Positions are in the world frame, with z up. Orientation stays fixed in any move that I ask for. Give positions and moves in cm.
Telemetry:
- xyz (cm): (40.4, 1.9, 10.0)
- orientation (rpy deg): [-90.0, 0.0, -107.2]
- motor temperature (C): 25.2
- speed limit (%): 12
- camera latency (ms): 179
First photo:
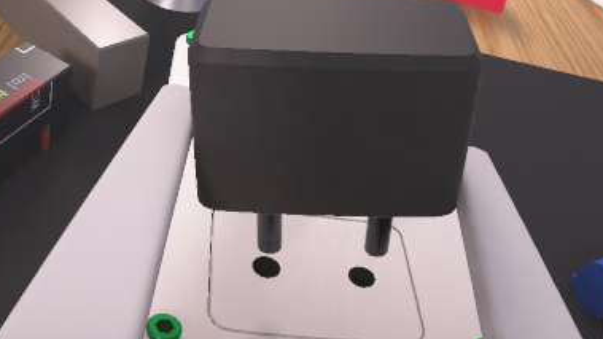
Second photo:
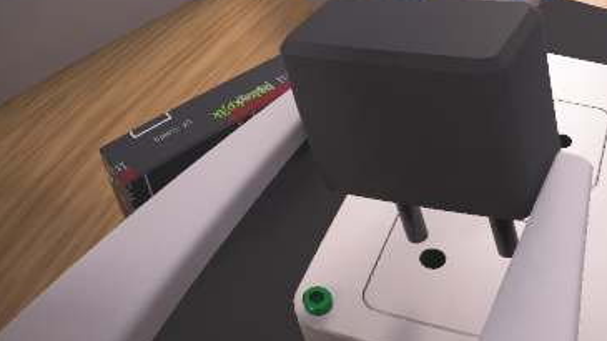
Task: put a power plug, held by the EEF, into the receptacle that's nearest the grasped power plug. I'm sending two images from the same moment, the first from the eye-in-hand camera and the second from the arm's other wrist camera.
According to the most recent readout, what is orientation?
[-90.0, 0.0, -107.2]
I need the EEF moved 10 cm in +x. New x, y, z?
(50.4, 1.9, 10.0)
